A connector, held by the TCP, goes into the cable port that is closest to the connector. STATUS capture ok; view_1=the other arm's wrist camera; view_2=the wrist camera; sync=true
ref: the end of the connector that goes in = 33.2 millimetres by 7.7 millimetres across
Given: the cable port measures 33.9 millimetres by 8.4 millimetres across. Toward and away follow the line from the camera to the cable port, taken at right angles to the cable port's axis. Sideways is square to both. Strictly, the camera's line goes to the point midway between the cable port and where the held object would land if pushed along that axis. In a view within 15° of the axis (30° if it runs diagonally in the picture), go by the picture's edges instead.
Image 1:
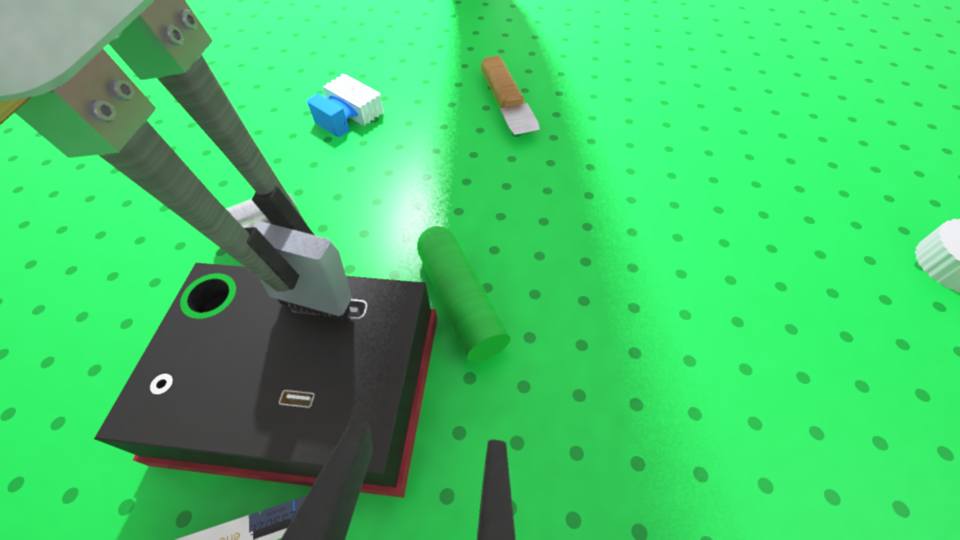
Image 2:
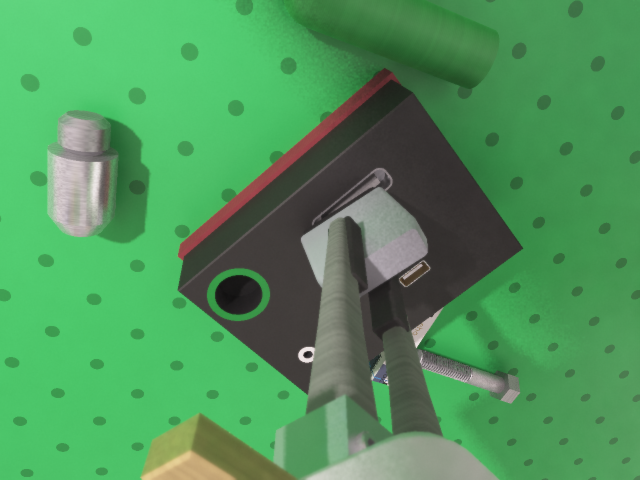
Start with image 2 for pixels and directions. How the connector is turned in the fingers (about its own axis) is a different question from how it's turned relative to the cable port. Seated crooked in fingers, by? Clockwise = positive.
+9°
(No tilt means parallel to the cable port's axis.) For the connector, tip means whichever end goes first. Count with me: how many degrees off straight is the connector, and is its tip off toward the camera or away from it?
3 degrees, away from the camera.
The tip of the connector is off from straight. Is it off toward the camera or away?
away
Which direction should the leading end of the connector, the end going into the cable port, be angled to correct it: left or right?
right
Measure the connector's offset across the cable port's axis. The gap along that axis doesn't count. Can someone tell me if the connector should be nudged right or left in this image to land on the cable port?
It should be nudged right.
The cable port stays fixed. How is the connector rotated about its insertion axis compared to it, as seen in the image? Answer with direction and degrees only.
clockwise 9 degrees
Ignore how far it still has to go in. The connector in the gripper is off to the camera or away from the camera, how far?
Away from the camera, 3 mm.
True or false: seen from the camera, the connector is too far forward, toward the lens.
False
